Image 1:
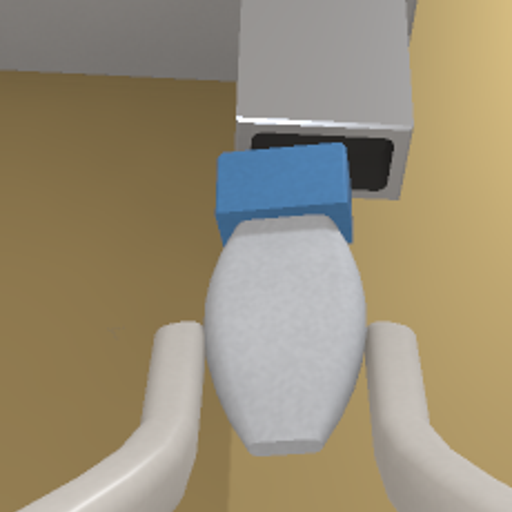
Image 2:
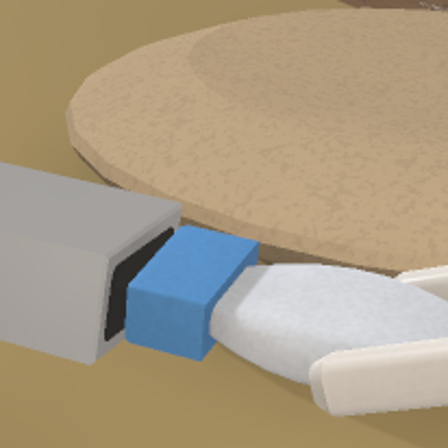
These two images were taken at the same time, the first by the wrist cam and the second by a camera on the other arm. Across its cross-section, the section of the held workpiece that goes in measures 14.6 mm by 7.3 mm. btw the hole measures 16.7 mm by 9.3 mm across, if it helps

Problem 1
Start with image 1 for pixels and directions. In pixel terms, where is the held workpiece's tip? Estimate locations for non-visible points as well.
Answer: (285, 167)
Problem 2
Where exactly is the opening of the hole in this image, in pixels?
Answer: (320, 162)
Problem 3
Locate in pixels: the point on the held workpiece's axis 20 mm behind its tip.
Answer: (285, 308)
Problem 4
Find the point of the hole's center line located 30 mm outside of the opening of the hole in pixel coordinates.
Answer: (322, 375)
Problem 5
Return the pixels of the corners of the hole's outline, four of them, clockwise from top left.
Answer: (251, 131), (395, 138), (386, 191), (248, 185)
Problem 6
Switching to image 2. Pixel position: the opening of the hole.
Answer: (139, 283)
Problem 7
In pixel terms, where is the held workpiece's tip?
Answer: (153, 282)
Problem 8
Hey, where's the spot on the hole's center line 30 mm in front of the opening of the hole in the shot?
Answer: (397, 348)
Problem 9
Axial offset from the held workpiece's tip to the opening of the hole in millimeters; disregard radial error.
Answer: 3.3 mm
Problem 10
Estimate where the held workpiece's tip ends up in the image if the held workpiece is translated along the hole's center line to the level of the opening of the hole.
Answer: (126, 275)
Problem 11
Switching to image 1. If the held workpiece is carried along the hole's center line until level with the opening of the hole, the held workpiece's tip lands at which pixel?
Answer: (285, 146)
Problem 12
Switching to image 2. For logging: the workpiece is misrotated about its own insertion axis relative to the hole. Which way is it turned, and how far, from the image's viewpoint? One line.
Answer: counterclockwise 11 degrees
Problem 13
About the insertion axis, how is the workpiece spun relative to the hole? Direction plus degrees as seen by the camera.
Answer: CCW 11°
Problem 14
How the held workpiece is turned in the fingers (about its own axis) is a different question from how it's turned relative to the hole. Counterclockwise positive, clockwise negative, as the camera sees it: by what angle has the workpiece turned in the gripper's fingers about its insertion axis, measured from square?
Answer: 7°
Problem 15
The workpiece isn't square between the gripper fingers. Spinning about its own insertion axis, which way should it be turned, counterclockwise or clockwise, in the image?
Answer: clockwise
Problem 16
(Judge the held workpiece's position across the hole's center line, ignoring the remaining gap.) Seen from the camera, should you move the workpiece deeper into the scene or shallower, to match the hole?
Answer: Deeper
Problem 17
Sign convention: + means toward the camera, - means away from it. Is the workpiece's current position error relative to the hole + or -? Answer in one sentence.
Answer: The error is +.
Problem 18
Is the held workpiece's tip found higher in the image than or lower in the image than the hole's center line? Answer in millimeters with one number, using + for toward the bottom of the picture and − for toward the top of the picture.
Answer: -0.5
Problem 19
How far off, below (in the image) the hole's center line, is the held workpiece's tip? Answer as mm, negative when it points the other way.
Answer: -0.5
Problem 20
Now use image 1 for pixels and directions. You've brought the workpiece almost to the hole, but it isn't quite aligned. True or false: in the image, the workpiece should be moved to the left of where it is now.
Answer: False
